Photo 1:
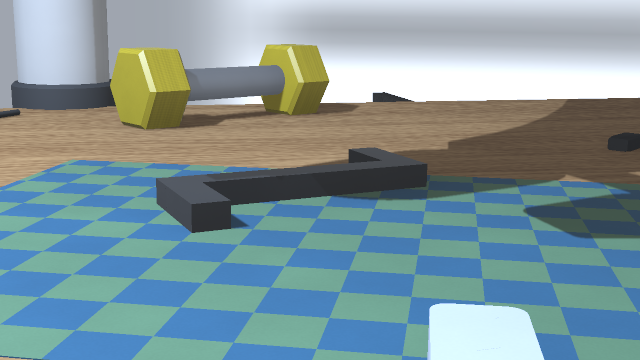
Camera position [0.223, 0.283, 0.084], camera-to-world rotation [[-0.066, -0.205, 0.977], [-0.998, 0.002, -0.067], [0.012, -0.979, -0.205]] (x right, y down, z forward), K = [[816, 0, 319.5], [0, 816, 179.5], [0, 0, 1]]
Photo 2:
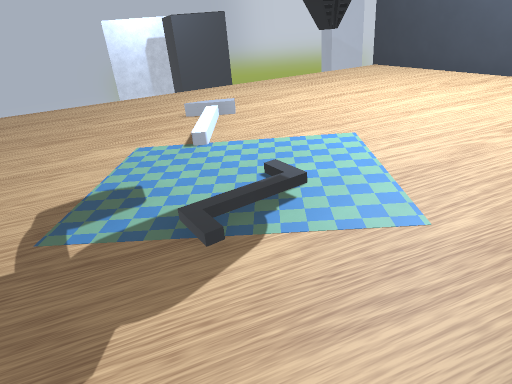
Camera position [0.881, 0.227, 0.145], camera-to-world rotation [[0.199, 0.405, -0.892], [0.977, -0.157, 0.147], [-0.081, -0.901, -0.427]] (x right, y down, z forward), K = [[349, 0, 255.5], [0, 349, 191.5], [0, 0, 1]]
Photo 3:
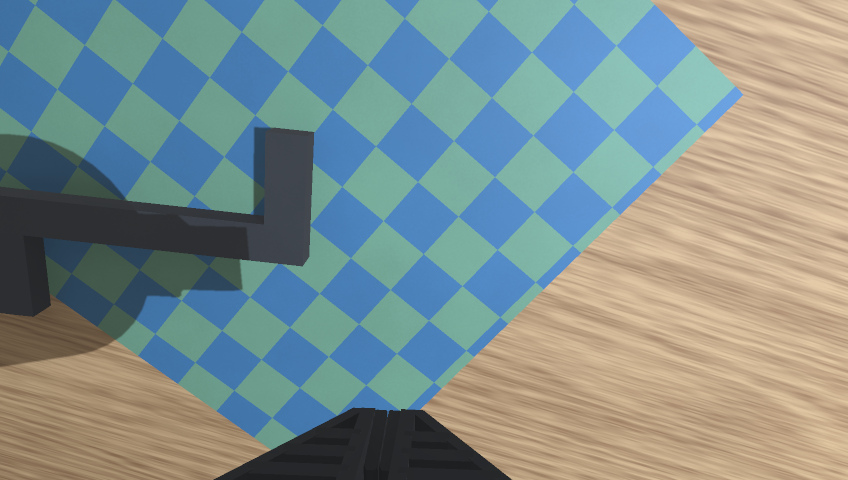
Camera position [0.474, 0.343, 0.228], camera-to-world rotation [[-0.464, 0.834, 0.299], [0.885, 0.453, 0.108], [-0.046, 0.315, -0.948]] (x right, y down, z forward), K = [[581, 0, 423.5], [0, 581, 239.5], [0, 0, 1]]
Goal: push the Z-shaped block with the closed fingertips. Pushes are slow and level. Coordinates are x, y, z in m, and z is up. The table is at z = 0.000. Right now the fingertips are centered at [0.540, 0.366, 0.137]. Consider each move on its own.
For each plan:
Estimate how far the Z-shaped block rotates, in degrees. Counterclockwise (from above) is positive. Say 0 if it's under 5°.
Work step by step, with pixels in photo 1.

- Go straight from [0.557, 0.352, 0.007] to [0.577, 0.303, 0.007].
Center of mass: [299, 182]
Path: [97, 196] to [219, 186]
Looking along the push, its line passes 0.001 m right of the center of mass.
That leaves almost no lever to turn it.
Answer: 0

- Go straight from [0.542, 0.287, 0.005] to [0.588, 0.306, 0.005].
Center of mass: [299, 182]
Path: [254, 210] to [214, 185]
Looking along the push, its line passes 0.038 m left of the center of mass.
Pushing on the left turns it clockwise.
Answer: -17

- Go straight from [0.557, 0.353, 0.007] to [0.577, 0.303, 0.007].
Center of mass: [299, 182]
Path: [94, 198] to [219, 187]
Looking along the push, its line passes 0.001 m right of the center of mass.
That leaves almost no lever to turn it.
Answer: 0
